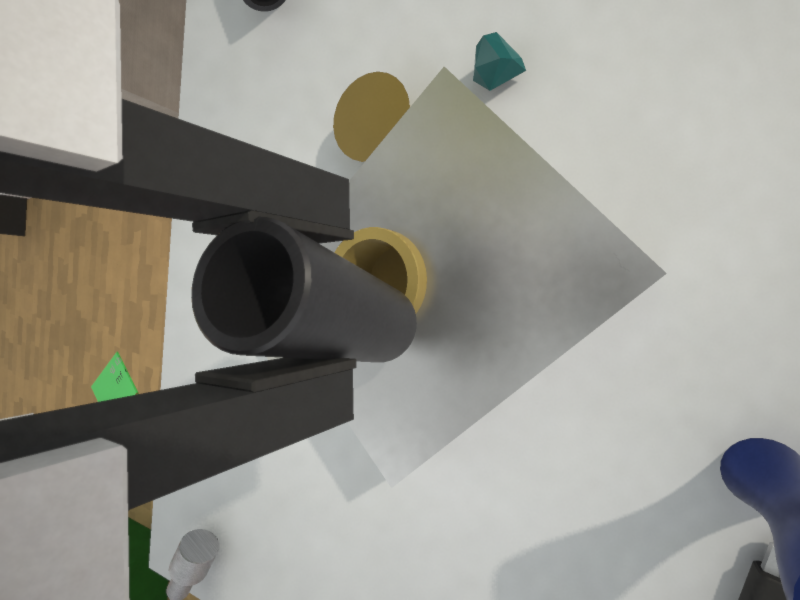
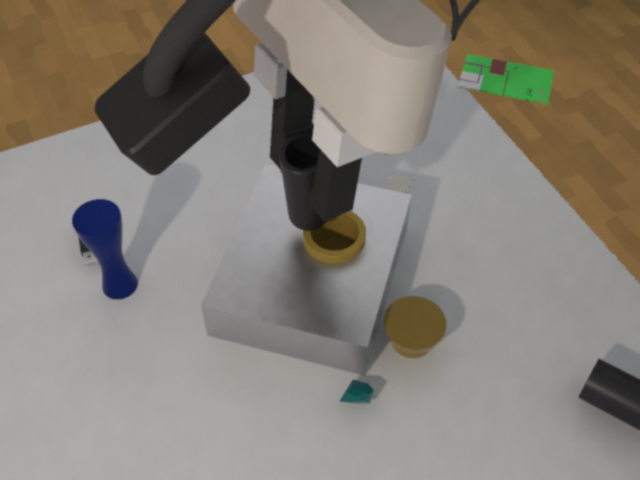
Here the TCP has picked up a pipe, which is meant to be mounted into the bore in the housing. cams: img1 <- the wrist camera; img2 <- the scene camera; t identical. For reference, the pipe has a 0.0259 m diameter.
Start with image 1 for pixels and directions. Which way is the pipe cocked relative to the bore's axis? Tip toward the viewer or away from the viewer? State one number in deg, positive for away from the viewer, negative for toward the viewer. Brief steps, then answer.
If it were straight, the pipe would be seen about 29° from end-on
It's seen about 21° from end-on
Its back end leans 29 - 21 = 8° toward the viewer, so its tip points away from the viewer
Final answer: 8
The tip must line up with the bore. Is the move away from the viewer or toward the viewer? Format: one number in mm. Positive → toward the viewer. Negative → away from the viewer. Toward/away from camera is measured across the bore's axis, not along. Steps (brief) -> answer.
Image 1: tip at [379, 323], bore at [370, 280]
Image 2: tip at [309, 211], bore at [334, 231]
Let g be the gap along the axis, d the offset away from image 1's camera, and s the offset downward in image 1
s ≈ 15.4 mm
In image 1 it looks -4.1 mm out along the axis: 0.51 g + 0.86 d - 0.09 s = -4.1
In image 2 it looks -15.9 mm across the axis (right is positive): 0.82 d - 0.58 s = -15.9
Solving: g = 9.0 mm, d = -8.5 mm
Final answer: -8.5
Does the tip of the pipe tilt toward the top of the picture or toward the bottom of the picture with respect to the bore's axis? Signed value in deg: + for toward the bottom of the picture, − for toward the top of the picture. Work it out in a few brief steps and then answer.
Tip at [379, 323]
50 mm back along its center line: [302, 300]
If it were straight, that would be at [274, 337]
The difference has a component of 36.8 px toward the top of the picture
At about 4.39 px/mm, that's 36.8 / 4.39 = 8.4 mm
Its back end leans asin(8.4 / 50) = 10° that way, so its tip points toward the bottom of the picture
Final answer: 10
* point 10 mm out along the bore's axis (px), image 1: [355, 279]
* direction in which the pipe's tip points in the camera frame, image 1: [0.30, 0.17, 0.94]
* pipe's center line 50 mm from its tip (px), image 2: [304, 171]
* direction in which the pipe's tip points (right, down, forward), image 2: [0.03, 0.42, 0.90]
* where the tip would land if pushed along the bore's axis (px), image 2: [309, 221]
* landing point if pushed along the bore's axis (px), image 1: [392, 322]
